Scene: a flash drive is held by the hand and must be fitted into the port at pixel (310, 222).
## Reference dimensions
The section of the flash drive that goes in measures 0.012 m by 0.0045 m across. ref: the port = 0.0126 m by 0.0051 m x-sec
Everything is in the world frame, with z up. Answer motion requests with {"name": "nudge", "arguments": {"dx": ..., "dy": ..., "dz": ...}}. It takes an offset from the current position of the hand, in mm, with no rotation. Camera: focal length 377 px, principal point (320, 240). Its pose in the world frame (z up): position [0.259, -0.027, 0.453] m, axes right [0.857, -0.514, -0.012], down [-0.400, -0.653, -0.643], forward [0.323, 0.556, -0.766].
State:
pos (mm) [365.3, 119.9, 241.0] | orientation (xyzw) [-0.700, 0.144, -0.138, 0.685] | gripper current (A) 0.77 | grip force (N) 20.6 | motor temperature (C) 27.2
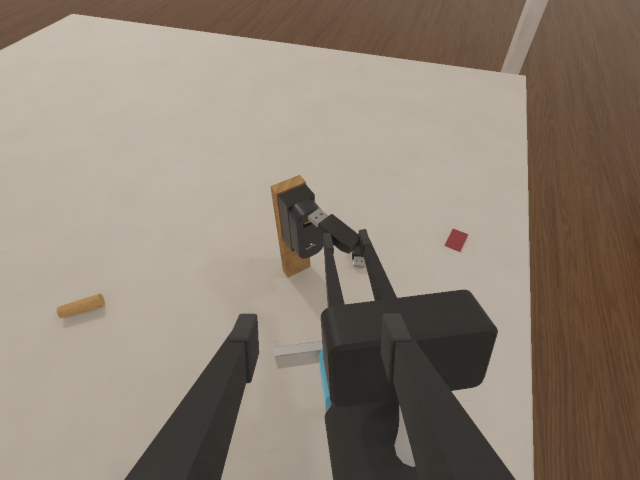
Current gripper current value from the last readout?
0.77 A
